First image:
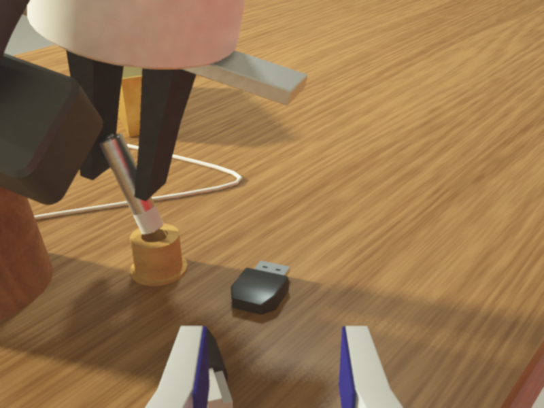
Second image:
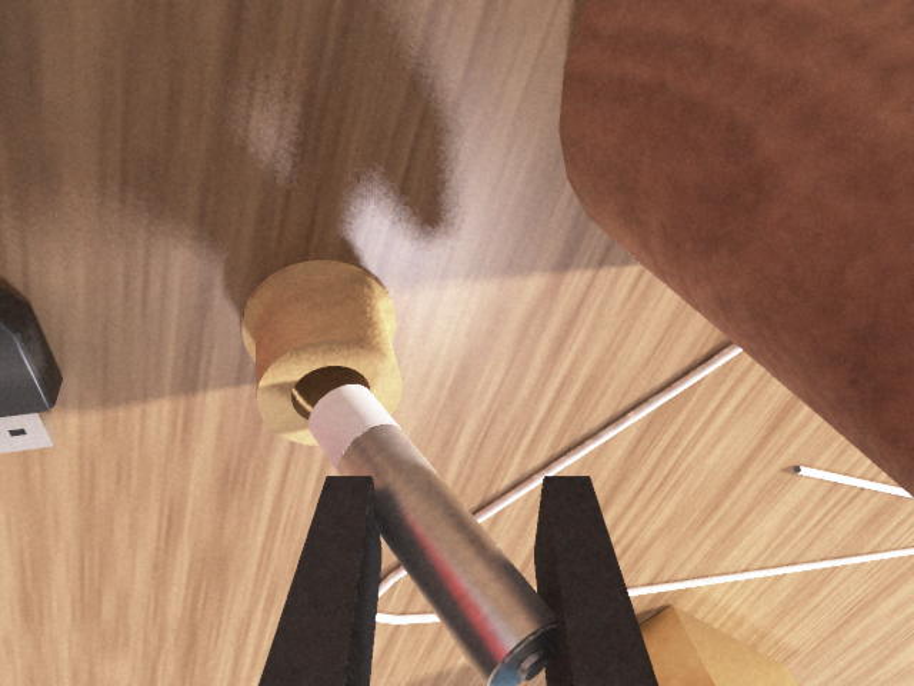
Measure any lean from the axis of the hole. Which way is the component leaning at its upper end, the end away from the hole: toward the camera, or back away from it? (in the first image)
Back away from it
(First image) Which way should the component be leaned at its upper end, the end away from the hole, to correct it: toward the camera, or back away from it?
Toward the camera
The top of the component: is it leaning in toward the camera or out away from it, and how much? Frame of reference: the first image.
Out away from the camera, 12.3 degrees
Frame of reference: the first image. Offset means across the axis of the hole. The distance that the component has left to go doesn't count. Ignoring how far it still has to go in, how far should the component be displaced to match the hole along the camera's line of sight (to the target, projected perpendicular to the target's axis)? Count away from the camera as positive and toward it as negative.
-1 mm
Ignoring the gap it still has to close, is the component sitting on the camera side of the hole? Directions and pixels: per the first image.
No
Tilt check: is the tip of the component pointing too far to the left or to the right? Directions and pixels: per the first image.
right
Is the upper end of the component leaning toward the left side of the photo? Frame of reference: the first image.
Yes
